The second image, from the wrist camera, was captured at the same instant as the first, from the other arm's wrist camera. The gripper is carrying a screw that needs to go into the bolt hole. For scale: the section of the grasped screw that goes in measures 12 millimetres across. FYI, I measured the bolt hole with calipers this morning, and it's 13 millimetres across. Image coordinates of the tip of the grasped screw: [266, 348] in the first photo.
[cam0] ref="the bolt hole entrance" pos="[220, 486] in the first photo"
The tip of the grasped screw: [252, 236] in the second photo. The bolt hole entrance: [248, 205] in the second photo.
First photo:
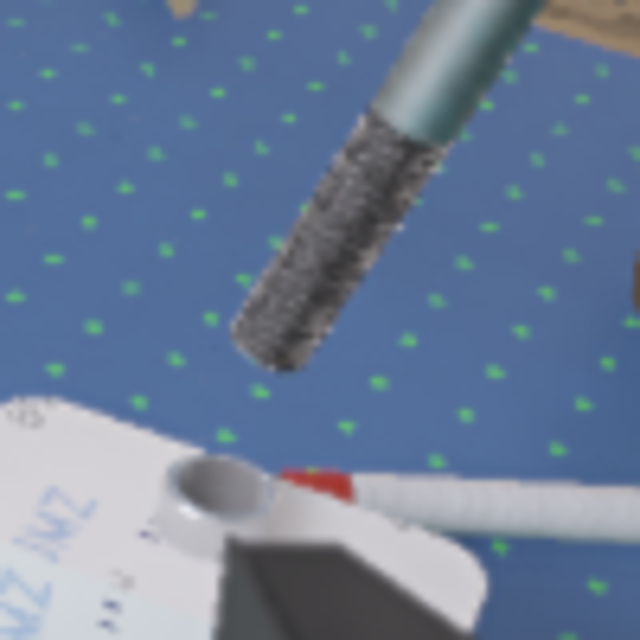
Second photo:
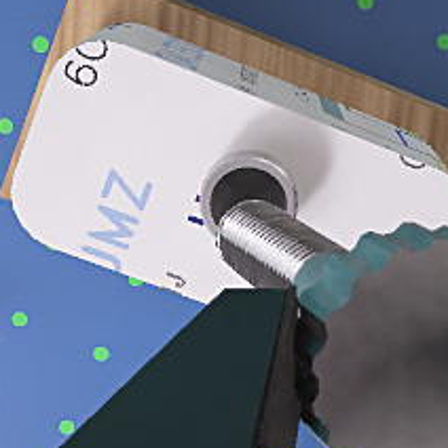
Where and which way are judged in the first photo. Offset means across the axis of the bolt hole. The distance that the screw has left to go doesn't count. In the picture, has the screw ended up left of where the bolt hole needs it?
No

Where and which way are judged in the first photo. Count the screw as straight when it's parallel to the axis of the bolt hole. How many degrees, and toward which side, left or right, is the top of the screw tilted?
15 degrees, right

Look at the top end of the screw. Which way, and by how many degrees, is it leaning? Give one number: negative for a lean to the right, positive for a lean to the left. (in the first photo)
-15°
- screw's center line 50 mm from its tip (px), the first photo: [464, 42]
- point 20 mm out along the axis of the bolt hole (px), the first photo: [251, 375]
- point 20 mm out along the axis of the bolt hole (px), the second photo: [247, 228]
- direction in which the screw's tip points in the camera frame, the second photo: [-0.38, -0.24, 0.89]
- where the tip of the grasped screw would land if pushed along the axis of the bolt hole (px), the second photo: [253, 206]
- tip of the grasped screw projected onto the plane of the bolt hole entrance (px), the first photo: [226, 488]
